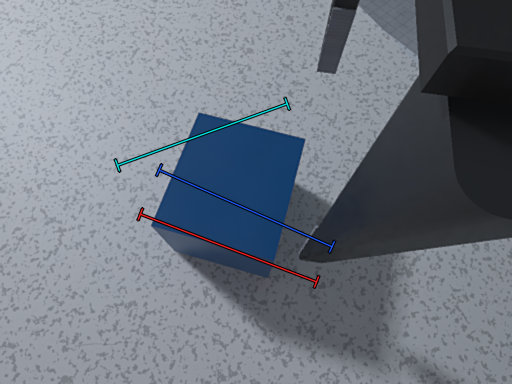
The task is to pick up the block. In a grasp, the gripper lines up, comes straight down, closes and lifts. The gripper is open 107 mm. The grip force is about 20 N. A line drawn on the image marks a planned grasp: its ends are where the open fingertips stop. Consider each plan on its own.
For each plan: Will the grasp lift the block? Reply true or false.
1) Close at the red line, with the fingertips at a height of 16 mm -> true
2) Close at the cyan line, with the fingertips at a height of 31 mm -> false
